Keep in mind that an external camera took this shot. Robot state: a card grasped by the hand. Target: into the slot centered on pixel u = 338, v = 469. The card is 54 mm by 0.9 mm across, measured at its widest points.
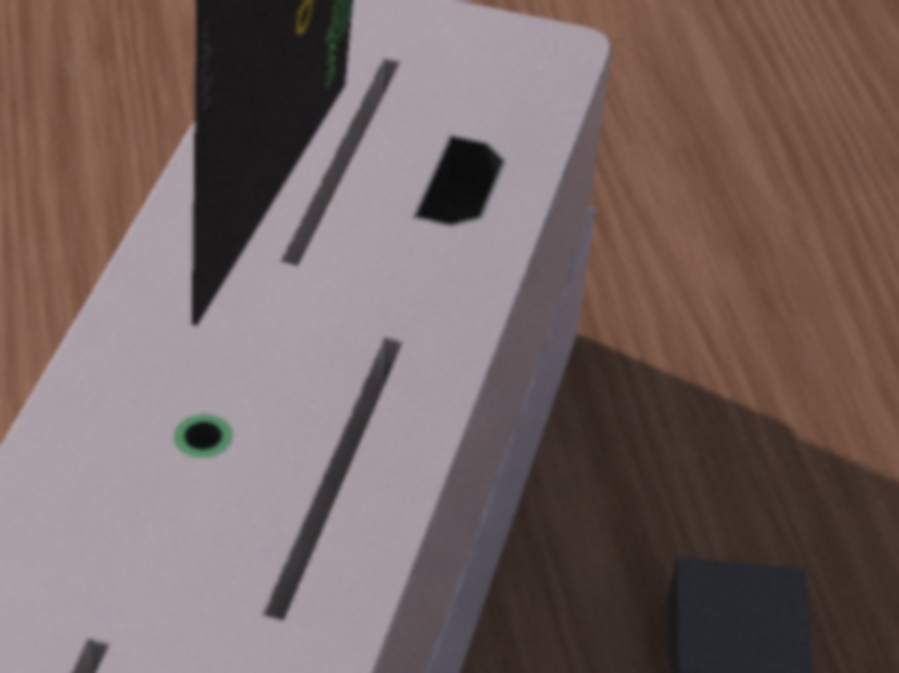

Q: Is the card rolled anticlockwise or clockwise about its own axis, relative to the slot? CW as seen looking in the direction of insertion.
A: clockwise
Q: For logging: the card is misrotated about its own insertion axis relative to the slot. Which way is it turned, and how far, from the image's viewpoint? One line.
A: clockwise 3 degrees
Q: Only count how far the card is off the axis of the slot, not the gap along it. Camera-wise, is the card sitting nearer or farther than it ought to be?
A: farther
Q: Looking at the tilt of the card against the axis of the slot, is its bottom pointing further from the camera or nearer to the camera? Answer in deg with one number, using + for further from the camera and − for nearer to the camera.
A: 1
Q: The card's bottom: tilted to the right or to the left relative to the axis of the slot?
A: left
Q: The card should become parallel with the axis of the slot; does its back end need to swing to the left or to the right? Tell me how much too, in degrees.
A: left, 4°
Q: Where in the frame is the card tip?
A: [273, 198]
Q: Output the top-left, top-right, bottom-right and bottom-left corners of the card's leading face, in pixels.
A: [336, 90], [342, 92], [201, 320], [195, 318]
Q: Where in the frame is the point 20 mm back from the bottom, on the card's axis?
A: [280, 81]
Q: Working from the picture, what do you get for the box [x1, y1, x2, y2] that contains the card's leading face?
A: [195, 90, 342, 320]
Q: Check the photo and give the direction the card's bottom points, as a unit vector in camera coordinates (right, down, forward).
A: [-0.09, 0.62, 0.78]
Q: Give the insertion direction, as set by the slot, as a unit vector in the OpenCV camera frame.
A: [-0.03, 0.64, 0.77]
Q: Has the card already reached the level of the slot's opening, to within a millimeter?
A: no
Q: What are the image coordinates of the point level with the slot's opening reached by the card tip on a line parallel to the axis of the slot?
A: [277, 373]
